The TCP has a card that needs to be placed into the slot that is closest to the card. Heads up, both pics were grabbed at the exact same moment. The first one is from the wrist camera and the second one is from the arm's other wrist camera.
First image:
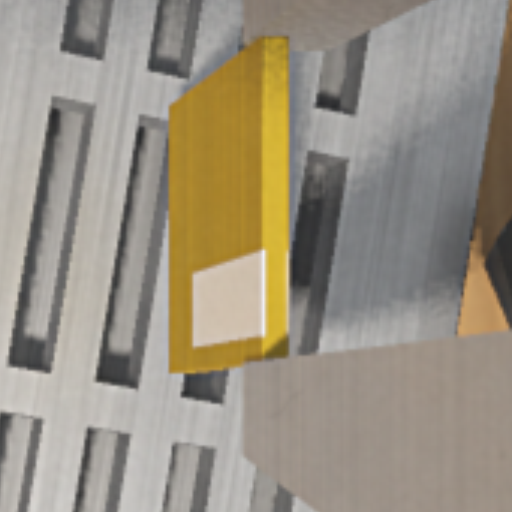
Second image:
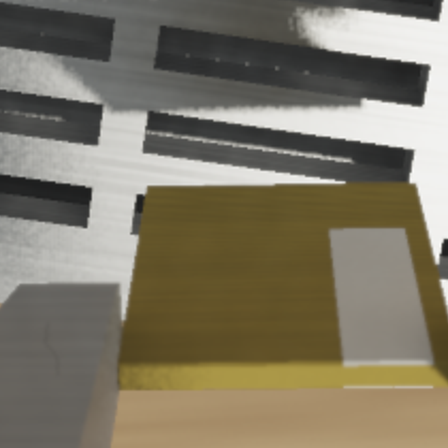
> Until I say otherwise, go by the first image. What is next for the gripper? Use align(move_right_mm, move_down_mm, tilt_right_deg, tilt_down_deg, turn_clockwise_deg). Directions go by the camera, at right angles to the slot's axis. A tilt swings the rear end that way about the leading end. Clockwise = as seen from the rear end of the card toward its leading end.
align(-0.6, -0.1, 2, 0, 10)
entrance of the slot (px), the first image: [138, 251]
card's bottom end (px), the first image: [179, 240]
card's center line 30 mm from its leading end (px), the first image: [269, 201]
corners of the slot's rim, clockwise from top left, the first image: [139, 113], [182, 123], [138, 389], [94, 381]
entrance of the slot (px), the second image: [278, 151]
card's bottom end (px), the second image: [281, 193]
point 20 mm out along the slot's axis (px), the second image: [281, 231]
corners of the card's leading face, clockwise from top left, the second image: [146, 185], [416, 180], [415, 202], [147, 206]
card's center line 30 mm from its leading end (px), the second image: [288, 362]
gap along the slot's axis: 12.9 mm
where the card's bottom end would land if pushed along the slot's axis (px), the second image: [279, 145]
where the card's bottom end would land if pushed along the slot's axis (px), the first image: [144, 252]
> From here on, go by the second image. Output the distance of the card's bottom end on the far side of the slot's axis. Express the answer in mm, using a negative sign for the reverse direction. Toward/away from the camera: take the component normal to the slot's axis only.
-0.6
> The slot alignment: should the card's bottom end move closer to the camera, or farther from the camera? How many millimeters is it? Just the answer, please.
farther, 0.6 mm
